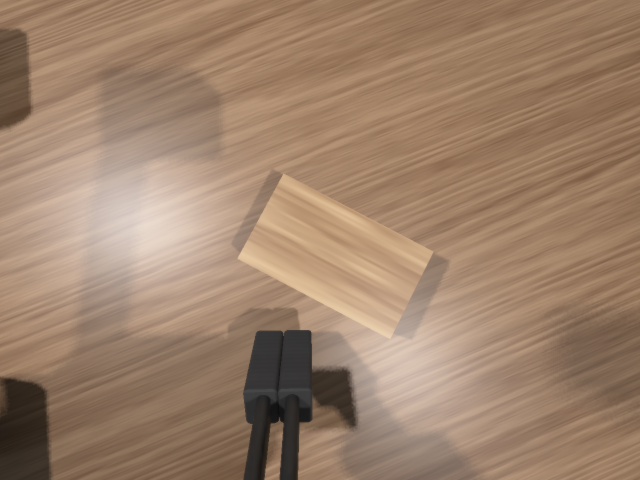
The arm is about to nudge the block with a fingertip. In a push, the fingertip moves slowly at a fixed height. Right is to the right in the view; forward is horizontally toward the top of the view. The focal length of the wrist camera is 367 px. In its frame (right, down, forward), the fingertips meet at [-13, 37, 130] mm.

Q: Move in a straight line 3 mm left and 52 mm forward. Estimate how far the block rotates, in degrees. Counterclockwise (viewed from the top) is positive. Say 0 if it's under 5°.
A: -43

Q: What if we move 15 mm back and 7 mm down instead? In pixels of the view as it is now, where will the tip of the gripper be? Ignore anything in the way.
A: [285, 383]

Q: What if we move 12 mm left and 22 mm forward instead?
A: [250, 282]
